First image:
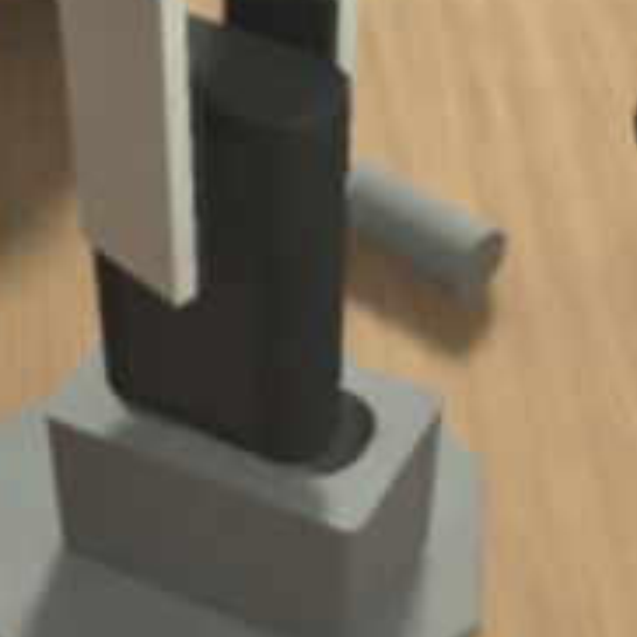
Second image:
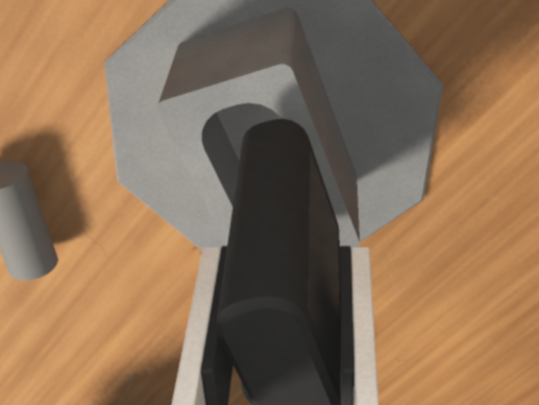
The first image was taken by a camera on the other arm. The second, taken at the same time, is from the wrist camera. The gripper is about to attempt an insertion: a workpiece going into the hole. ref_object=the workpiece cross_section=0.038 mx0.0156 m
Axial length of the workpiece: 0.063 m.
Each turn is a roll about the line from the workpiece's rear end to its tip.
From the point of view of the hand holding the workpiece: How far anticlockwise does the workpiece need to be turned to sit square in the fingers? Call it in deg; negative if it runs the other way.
-16

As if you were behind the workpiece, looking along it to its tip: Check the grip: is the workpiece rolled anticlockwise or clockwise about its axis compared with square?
Anticlockwise

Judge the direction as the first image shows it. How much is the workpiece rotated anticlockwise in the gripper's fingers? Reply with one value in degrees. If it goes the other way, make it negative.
16
